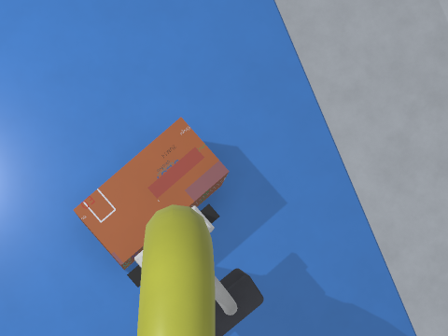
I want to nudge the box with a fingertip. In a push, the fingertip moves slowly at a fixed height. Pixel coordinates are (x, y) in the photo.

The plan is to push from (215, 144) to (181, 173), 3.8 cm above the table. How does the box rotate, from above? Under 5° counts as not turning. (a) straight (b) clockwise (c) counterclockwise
a
